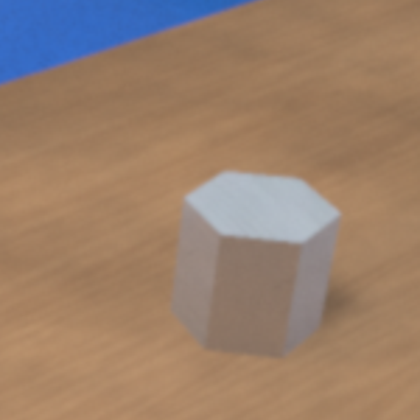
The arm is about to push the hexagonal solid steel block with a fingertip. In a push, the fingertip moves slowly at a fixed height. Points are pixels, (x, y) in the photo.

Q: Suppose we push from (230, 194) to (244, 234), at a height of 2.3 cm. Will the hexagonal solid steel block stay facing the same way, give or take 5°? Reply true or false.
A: true

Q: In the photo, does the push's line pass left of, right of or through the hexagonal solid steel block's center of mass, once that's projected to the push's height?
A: Through it

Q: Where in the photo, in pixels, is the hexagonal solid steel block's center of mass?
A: (252, 263)

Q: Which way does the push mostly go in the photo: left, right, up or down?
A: down
